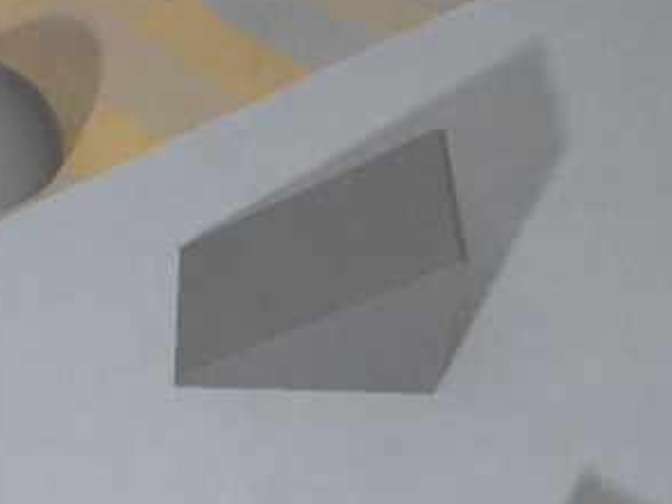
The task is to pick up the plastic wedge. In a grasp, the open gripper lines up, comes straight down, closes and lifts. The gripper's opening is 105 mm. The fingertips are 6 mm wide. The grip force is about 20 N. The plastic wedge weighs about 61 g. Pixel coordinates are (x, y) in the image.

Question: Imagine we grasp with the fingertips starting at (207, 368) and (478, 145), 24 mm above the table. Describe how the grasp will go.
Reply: It slips out of the fingers as they lift.
